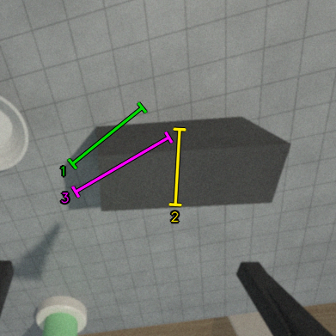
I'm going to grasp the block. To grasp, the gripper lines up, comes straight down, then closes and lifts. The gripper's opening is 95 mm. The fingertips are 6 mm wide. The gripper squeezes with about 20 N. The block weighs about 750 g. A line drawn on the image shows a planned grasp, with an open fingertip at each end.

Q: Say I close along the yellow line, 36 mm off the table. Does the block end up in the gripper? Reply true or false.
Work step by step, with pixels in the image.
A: Open fingertips: (179, 129) and (175, 204)
Way in: clear.
The fingers overlap it by 45 mm from their tips.
Width at the pads: 61 mm
Once gripped, the pads press on it head-on.
Weight: about 750 g
Center of mass: (175, 161), 4 mm horizontally from the middle of where it's gripped
The pads can hold that.
Answer: true
